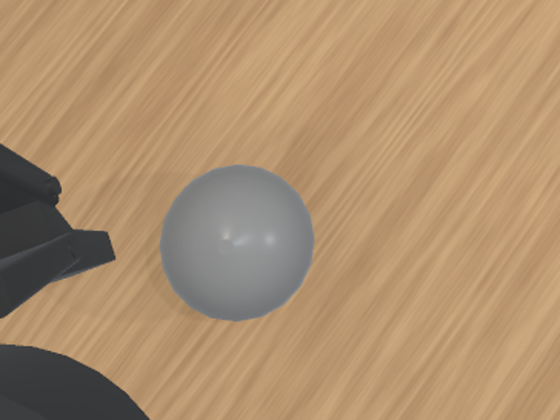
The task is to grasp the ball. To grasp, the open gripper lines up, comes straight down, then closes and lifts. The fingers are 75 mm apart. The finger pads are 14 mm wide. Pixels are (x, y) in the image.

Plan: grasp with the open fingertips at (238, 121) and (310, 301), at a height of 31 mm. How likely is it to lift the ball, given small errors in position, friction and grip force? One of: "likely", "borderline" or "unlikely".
borderline
